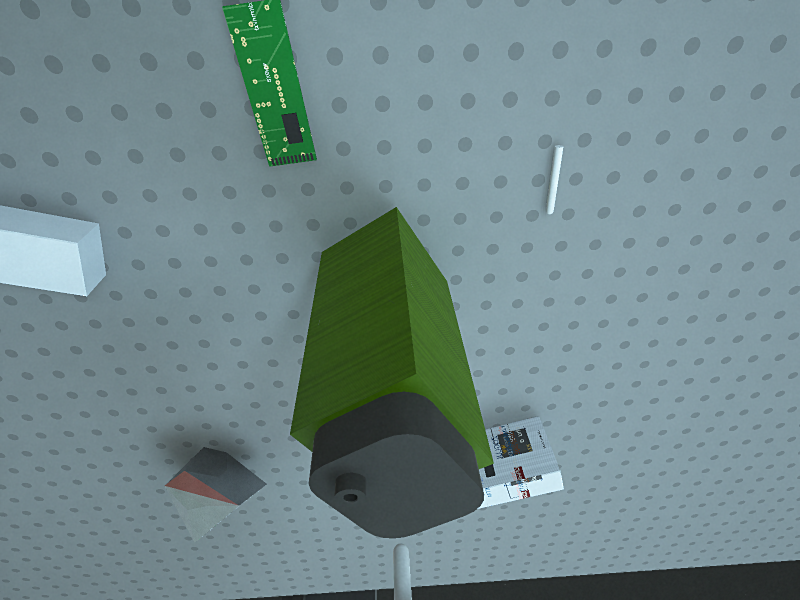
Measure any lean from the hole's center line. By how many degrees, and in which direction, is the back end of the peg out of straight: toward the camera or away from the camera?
13°, toward the camera

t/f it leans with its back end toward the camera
true

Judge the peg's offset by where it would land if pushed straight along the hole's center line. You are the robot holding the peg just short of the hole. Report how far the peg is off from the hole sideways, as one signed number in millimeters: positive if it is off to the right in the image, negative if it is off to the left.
+14.6 mm

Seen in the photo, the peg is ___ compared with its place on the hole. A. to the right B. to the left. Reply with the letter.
A

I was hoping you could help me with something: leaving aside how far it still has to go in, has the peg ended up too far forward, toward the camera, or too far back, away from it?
forward
